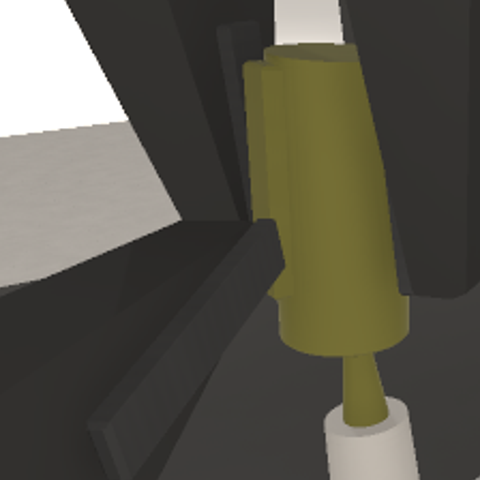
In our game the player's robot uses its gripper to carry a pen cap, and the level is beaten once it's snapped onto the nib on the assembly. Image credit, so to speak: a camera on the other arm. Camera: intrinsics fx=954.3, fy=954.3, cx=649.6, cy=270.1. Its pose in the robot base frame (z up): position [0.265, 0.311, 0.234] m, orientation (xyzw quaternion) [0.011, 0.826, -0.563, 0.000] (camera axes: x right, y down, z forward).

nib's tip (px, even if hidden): (357, 350)
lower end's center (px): (345, 331)
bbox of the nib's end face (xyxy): [343, 344, 371, 356]
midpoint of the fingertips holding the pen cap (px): (346, 281)
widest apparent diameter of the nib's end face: 29 px
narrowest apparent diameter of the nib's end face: 12 px
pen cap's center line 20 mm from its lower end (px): (341, 190)
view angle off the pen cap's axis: 67 deg
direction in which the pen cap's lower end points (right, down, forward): [-0.08, 0.94, 0.33]
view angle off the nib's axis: 65 deg
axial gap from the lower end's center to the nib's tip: 0.005 m
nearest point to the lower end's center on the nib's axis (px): (352, 316)
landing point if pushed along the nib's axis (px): (350, 366)
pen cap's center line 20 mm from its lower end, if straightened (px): (325, 191)
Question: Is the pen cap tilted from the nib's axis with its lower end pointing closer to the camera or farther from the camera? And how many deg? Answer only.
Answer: 0 deg
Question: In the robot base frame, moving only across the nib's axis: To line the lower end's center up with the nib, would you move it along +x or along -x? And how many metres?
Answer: 0.000 m
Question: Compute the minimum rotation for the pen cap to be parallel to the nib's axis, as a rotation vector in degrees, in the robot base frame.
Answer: [-2, 5, 0]
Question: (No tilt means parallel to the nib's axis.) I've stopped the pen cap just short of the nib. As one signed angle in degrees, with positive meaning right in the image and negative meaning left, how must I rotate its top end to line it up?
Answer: -5°
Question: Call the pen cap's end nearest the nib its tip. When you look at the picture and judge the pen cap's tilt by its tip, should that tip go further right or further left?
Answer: The tip should go further right.
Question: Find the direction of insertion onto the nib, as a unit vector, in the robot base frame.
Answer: [0.00, 0.00, -1.00]
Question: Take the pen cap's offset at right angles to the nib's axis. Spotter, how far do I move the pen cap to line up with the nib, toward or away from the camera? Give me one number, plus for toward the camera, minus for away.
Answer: -5 mm
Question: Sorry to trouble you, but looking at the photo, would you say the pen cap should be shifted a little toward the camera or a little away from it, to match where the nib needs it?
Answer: away
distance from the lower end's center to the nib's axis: 0.005 m
